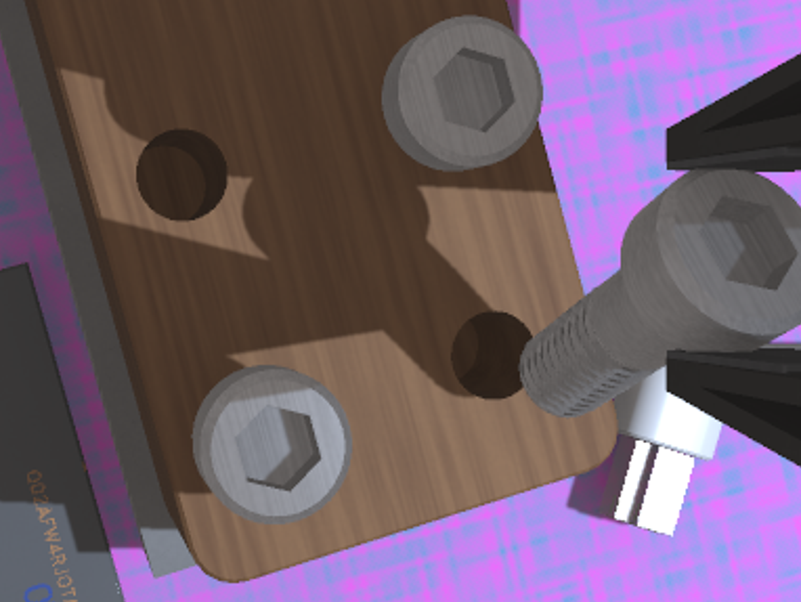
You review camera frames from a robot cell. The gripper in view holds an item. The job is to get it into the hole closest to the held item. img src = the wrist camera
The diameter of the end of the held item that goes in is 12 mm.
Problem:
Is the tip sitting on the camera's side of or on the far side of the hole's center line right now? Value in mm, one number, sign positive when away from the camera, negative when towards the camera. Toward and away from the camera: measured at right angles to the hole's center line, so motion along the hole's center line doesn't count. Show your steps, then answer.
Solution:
Tip at [560, 375], hole at [494, 355]
Gap along the axis ≈ 11.8 mm
Pushed straight in, it lands at [525, 368]
Its miss has a component of 33.5 px away from the camera
Scale that way ≈ 6.92 px/mm
Offset = 33.5 / 6.92 = 4.8 mm
So: 4.8

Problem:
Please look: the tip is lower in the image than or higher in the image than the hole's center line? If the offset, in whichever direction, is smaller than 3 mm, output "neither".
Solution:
neither

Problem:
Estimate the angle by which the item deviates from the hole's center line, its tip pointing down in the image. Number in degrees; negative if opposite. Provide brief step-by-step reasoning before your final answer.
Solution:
Tip at [560, 375]
30 mm back along its center line: [681, 289]
If it were straight, that would be at [674, 398]
The difference has a component of 109.4 px up in the image
At about 9.35 px/mm, that's 109.4 / 9.35 = 11.7 mm
Its tail end leans asin(11.7 / 30) = 23° that way, so its tip points down in the image
So: 23
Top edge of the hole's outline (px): [502, 311]
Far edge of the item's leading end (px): [601, 383]
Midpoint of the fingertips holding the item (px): [726, 260]
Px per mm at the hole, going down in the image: 7.3
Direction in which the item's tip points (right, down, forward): [-0.21, 0.39, 0.90]
